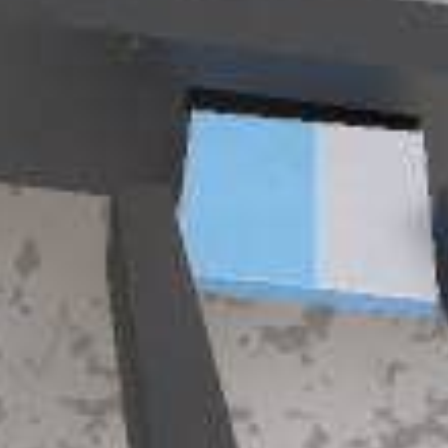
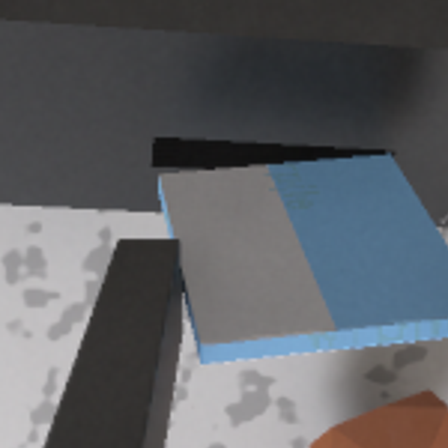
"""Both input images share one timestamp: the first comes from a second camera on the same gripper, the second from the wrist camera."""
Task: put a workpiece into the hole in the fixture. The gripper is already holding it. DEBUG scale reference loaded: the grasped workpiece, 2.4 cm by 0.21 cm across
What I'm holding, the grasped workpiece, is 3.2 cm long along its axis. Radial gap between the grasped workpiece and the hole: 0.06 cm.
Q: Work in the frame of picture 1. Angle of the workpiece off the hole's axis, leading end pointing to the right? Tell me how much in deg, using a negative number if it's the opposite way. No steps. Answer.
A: 6
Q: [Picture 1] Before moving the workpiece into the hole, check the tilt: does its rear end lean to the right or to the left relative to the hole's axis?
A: left
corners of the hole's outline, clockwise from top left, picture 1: (187, 86), (421, 116), (413, 143), (181, 113)
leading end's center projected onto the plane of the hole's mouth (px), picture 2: (273, 159)
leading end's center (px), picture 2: (275, 172)
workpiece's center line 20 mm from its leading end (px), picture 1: (303, 227)
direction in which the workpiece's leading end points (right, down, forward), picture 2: [-0.20, -0.32, 0.93]
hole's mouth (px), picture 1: (301, 114)
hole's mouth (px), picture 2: (274, 158)
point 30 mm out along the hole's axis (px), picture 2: (297, 307)
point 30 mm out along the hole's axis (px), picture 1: (336, 266)
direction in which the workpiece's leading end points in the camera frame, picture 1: [0.20, -0.53, 0.82]
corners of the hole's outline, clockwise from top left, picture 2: (153, 136), (395, 150), (391, 179), (151, 166)
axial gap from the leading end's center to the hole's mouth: 0.0033 m
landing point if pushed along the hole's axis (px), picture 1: (301, 114)
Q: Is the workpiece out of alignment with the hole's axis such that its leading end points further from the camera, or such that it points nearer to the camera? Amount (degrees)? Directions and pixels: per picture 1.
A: 2° further
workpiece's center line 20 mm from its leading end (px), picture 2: (316, 267)
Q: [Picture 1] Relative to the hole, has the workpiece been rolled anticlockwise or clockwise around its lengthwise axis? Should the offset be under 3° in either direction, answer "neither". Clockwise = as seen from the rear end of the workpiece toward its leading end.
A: anticlockwise
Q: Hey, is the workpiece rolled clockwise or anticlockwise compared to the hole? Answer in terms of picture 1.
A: anticlockwise
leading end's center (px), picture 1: (305, 129)
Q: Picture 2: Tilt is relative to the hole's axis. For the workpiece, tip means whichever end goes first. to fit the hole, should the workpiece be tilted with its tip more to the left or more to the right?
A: right
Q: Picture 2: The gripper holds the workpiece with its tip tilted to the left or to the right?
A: The tip is tilted to the left.
